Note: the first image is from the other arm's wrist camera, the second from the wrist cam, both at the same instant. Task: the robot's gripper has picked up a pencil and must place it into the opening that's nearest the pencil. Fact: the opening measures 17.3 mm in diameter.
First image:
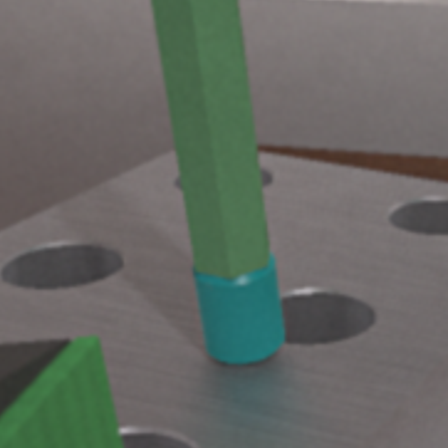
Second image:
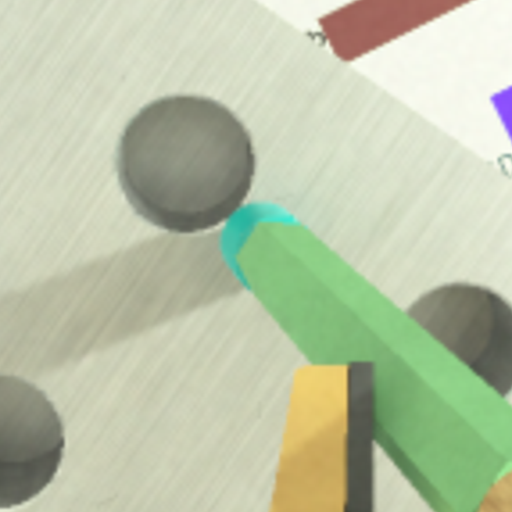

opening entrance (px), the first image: [313, 315]
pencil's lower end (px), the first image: [246, 346]
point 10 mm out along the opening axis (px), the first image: [311, 250]
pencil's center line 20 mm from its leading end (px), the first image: [227, 215]
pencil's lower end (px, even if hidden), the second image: [259, 240]
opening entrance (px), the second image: [185, 165]
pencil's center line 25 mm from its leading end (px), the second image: [293, 275]
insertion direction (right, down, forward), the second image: [-0.15, -0.10, 0.98]
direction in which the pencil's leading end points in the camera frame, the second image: [-0.27, -0.17, 0.95]
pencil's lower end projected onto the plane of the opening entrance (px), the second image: [259, 240]
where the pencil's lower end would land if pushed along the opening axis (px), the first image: [246, 350]
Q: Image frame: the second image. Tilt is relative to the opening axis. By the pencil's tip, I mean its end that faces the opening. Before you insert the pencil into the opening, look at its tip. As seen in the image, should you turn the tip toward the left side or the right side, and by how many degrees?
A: The right side, 7.0 degrees
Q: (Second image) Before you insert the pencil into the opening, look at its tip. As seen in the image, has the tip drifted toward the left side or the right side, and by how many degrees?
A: The left side, 7.0 degrees
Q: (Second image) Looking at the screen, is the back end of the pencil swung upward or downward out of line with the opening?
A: downward
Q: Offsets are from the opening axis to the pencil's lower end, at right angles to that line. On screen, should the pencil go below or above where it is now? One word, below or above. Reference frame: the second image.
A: above
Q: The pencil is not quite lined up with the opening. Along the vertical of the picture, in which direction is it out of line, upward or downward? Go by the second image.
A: Downward
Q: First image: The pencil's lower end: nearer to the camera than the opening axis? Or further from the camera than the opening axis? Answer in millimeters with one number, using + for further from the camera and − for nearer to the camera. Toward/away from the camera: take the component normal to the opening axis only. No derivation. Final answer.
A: -9.6
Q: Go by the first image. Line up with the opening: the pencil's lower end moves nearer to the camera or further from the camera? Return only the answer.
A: further
